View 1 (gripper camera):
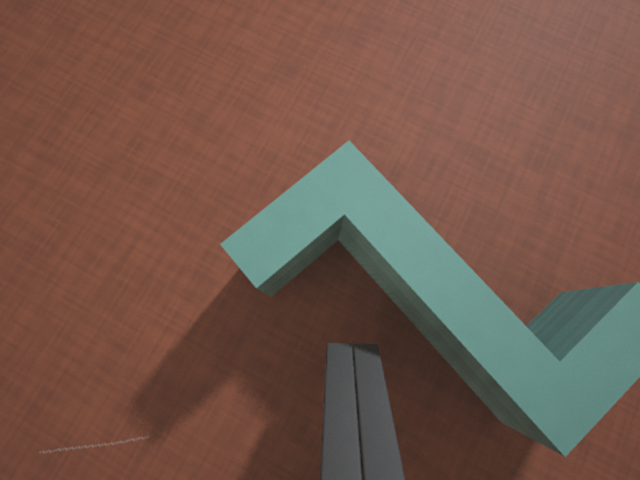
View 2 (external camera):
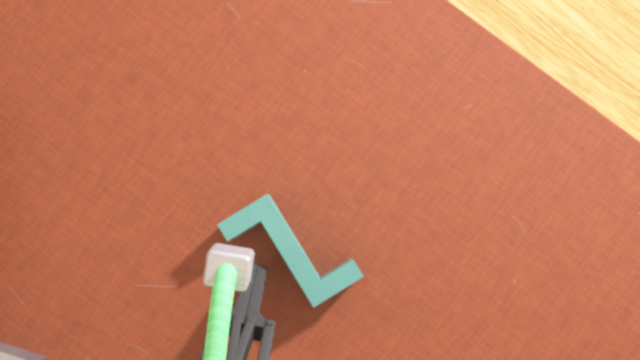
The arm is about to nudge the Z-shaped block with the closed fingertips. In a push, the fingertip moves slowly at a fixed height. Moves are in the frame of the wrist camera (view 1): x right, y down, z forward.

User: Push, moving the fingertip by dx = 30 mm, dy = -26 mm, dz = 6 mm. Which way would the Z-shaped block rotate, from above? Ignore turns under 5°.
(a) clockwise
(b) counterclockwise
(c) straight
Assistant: c
